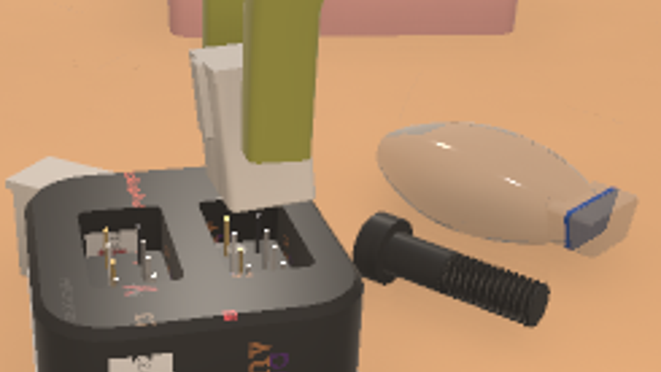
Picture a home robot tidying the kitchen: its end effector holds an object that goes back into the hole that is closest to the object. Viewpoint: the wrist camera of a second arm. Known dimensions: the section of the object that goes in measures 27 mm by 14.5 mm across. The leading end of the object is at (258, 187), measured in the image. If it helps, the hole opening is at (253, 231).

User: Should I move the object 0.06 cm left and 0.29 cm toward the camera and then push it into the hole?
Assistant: No. Tilt the object's top 7.3 degrees right and 9.5 degrees toward the camera, pivoting on its lower end. Then make that move, and guide it straight in.
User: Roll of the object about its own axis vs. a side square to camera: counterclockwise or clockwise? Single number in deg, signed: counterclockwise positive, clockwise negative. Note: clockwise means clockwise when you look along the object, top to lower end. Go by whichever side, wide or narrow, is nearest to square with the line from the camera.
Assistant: 9.9
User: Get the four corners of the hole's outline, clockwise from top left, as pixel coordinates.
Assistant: (196, 201), (276, 194), (318, 265), (227, 275)
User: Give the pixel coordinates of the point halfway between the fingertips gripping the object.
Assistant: (251, 109)
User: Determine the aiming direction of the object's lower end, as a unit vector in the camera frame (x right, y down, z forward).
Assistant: [0.11, 0.96, 0.28]
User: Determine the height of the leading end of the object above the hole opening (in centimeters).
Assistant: 0.74 cm
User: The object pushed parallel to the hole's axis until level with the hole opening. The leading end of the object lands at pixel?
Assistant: (257, 224)
